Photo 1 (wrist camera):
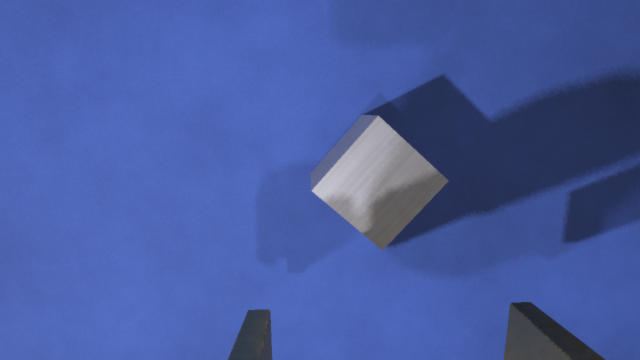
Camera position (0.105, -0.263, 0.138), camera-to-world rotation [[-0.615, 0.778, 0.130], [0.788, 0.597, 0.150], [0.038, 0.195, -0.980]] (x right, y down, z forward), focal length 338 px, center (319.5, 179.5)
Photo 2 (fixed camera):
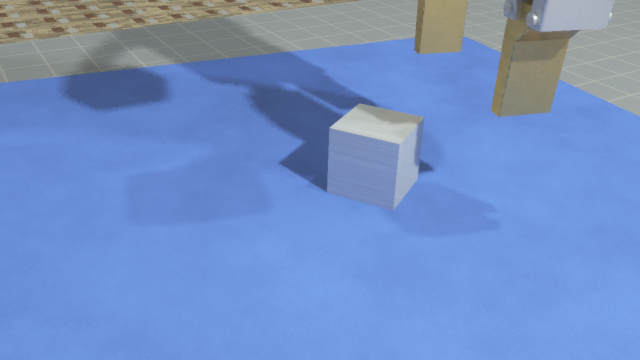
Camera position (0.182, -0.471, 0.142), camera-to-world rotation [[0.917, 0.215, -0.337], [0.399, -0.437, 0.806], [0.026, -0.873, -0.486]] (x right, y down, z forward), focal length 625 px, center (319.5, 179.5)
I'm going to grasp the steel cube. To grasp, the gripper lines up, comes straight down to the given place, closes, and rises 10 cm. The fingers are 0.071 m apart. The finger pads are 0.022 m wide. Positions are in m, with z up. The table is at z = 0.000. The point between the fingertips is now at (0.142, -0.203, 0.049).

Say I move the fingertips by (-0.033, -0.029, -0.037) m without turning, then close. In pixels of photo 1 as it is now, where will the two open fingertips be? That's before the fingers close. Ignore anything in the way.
(270, 176) and (455, 173)

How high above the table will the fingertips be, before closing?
0.013 m

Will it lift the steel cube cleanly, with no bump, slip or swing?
Yes
